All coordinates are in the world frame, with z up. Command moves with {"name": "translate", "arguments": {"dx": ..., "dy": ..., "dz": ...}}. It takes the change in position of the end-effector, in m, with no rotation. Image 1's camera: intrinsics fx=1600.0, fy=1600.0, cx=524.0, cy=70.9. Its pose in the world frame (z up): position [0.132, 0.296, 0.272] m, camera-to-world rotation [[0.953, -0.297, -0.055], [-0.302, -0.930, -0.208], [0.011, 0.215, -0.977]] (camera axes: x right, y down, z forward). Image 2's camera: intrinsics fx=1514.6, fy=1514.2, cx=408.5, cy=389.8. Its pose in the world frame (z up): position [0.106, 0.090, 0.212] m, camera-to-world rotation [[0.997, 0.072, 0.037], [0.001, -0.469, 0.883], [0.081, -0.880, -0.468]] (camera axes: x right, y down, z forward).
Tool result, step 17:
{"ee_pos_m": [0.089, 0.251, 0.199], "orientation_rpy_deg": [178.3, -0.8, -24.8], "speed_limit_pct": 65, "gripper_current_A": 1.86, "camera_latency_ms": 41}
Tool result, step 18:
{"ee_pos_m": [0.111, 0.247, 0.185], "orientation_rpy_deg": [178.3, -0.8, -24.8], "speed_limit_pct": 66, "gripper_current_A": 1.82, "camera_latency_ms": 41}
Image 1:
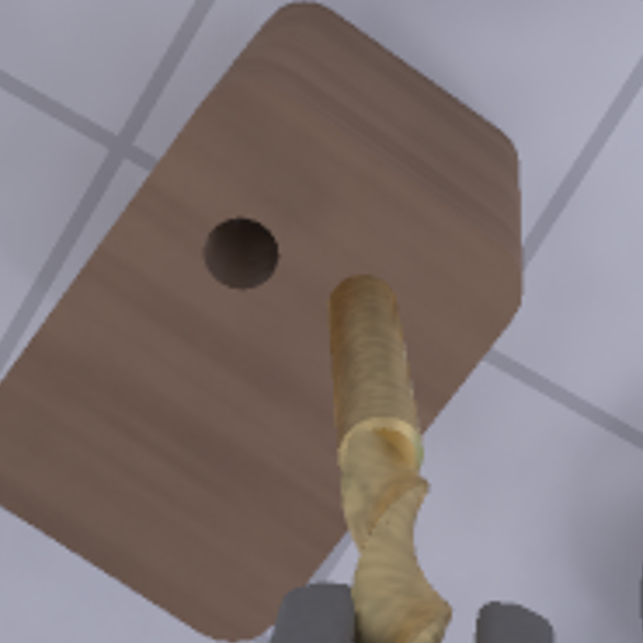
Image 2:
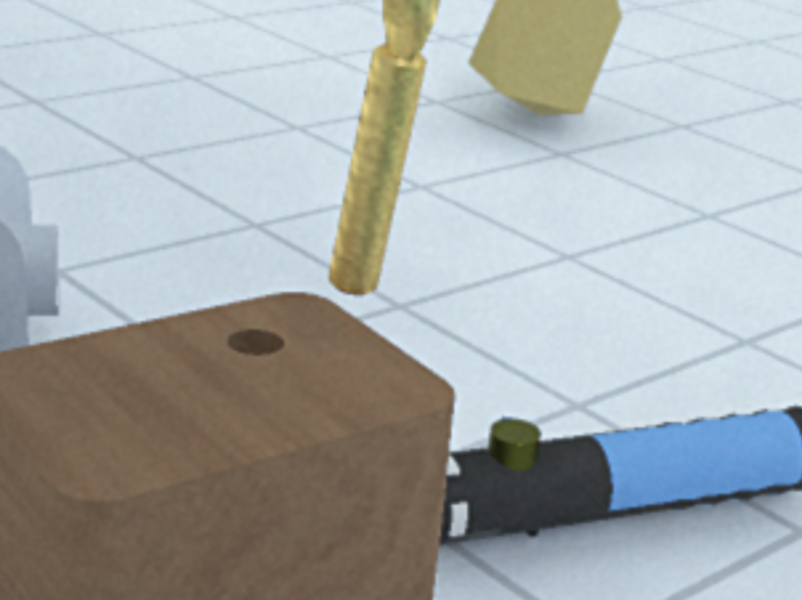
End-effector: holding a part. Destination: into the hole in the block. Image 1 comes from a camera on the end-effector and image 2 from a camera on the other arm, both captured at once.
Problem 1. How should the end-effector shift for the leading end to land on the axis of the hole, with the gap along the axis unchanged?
{"name": "translate", "arguments": {"dx": -0.011, "dy": 0.005, "dz": 0.000}}
